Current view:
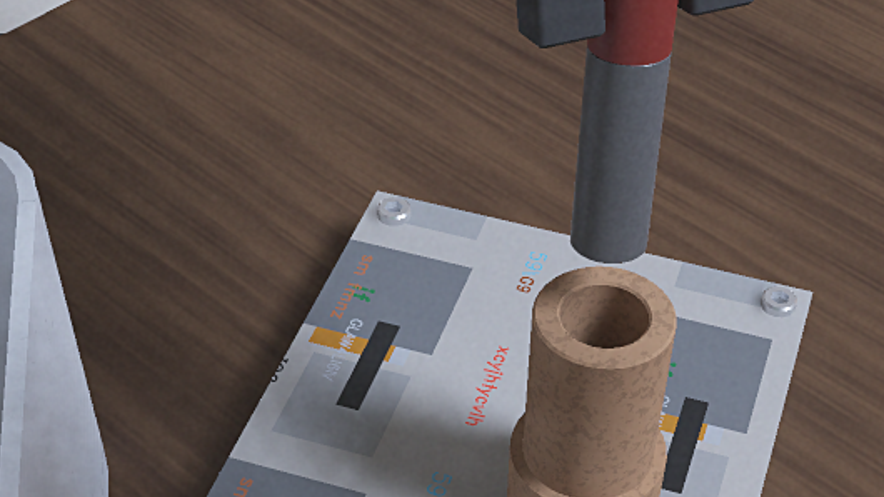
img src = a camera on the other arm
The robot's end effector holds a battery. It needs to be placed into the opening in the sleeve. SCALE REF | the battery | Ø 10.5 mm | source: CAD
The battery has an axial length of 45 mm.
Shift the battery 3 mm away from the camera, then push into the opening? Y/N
No. That move goes the wrong way. Tilt the battery's rear end 9° towards the camera, pivoting on its tip. Move the battery 3 mm towards the camera. Then slide it straight in.
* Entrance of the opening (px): (604, 314)
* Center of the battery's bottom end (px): (608, 244)
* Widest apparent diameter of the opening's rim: 90 px
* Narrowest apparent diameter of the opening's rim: 63 px
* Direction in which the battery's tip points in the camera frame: [-0.04, 0.75, 0.66]
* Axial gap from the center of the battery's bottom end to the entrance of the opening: 10 mm
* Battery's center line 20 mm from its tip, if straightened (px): (622, 125)
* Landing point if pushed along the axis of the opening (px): (601, 298)
